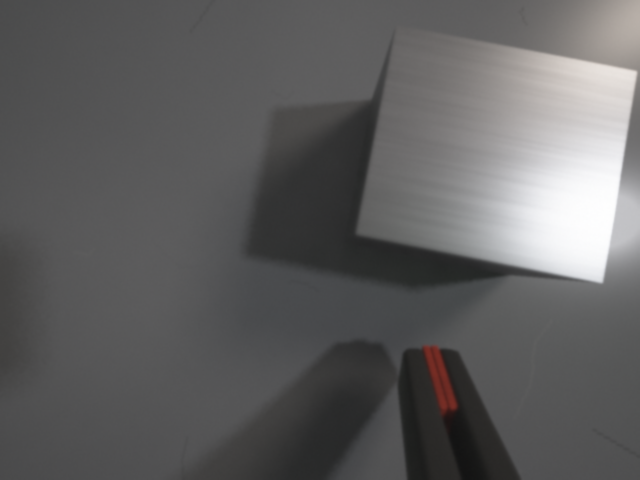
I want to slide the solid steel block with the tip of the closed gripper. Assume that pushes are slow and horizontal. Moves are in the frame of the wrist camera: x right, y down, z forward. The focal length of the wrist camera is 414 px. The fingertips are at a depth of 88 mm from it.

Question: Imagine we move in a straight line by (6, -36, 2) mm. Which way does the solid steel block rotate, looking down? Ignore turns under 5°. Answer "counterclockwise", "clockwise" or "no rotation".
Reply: no rotation

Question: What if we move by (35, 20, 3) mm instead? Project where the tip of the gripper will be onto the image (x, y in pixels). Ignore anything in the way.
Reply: (583, 450)
